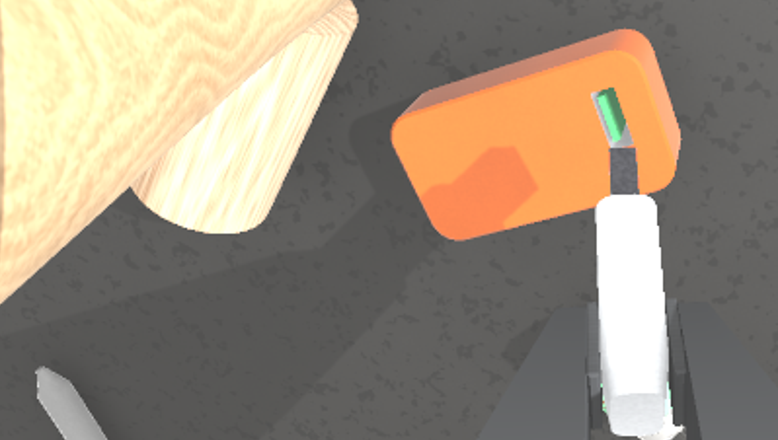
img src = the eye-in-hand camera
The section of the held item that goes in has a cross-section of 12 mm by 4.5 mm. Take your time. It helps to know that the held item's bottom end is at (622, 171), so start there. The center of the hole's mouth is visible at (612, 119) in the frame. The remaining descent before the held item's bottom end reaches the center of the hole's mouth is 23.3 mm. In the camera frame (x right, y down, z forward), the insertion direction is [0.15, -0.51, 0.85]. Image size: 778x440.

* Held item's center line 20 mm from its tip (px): (628, 265)
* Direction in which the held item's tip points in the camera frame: [-0.03, -0.80, 0.60]
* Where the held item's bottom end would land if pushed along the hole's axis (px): (638, 121)
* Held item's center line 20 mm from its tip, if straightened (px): (605, 227)
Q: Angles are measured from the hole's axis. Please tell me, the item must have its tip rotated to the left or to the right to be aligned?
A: To the right.
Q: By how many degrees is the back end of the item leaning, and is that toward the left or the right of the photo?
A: 16°, toward the right.
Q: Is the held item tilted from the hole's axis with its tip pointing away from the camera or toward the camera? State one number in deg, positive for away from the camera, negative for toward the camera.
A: -19
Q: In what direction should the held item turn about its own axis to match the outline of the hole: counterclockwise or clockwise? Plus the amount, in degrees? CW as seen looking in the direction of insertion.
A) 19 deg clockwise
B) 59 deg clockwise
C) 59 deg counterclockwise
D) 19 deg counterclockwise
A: D
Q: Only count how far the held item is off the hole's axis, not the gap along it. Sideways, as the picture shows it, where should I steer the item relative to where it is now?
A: Further left
